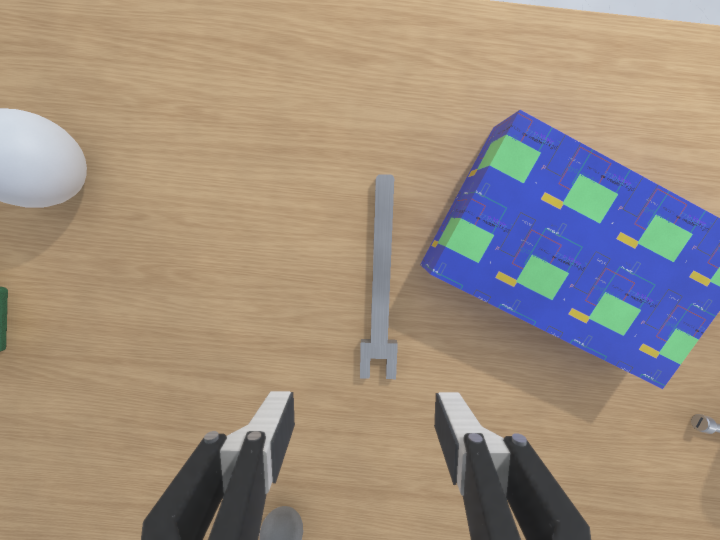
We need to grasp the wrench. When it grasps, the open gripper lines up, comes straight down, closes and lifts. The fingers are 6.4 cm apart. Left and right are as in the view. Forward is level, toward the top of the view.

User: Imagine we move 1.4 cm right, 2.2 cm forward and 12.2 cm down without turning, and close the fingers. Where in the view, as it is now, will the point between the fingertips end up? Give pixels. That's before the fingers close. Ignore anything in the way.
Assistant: (381, 295)

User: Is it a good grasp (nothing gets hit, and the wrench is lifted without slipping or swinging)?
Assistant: No

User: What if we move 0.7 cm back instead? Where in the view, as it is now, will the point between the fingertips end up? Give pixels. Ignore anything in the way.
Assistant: (364, 423)

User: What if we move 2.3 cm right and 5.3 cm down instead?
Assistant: (401, 357)

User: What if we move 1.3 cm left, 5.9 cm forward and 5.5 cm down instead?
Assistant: (342, 262)

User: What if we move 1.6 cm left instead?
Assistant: (328, 408)

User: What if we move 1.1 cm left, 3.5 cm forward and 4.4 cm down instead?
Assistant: (344, 306)

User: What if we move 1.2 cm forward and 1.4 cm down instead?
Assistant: (364, 369)

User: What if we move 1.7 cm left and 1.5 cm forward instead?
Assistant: (325, 379)

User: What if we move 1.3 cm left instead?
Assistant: (336, 408)
